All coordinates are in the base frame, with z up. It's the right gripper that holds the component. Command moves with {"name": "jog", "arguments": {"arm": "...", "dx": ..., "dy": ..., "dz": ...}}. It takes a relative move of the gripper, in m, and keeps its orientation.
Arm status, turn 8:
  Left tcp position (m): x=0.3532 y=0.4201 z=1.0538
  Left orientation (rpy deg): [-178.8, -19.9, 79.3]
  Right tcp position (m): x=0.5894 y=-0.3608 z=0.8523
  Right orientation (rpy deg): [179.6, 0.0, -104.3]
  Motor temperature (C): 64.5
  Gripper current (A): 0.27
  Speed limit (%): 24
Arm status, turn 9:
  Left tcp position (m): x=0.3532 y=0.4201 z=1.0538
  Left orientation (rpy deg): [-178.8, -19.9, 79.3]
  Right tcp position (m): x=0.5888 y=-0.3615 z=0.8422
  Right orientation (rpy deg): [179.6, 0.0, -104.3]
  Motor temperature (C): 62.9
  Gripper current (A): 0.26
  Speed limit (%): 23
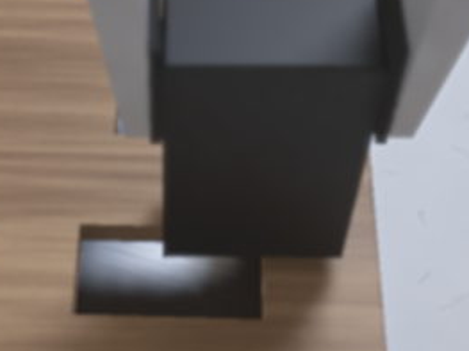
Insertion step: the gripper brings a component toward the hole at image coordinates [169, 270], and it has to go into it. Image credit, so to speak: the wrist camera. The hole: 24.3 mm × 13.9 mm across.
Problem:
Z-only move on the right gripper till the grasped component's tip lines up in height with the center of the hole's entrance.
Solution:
{"name": "jog", "arguments": {"arm": "right", "dx": 0.0000, "dy": 0.0000, "dz": -0.0022}}
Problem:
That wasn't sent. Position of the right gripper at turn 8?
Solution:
x=0.5894 y=-0.3608 z=0.8523
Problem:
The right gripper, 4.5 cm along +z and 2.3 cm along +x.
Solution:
{"name": "jog", "arguments": {"arm": "right", "dx": 0.0230, "dy": 0.0000, "dz": 0.0450}}
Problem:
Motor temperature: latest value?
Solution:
62.9 C
